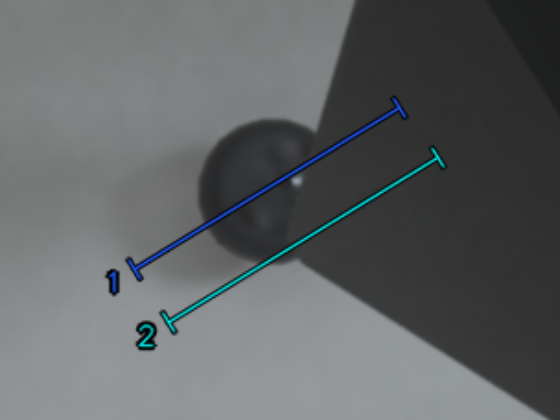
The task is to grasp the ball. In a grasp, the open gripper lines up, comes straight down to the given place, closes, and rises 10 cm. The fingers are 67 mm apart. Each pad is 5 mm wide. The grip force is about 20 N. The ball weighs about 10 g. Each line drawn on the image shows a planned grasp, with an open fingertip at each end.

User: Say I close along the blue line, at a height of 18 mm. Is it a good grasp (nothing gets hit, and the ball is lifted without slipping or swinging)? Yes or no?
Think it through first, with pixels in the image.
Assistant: Open fingertips: (134, 269) and (399, 107)
Way in: clear.
The fingers overlap it by 14 mm from their tips.
Width at the pads: 30 mm
Once gripped, the pads press on it about 10° from head-on.
Weight: about 10 g
Center of mass: (270, 192), 1 mm horizontally from the middle of where it's gripped
The pads can hold that.
Answer: Yes
